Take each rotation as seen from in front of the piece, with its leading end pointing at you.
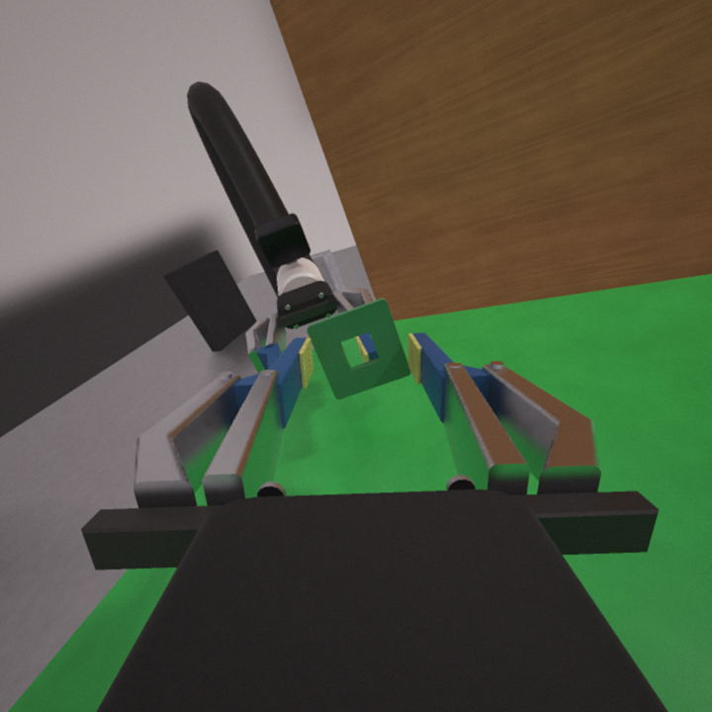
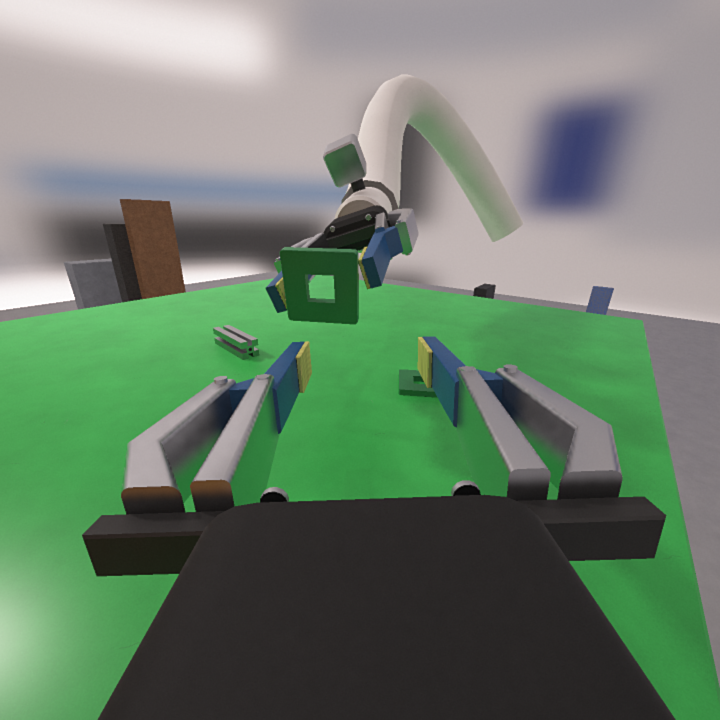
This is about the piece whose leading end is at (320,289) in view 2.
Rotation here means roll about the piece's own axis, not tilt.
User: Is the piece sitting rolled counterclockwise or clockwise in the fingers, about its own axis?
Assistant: clockwise
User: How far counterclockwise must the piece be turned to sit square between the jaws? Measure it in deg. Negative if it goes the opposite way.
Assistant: 18
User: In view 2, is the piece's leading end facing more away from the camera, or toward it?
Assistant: toward
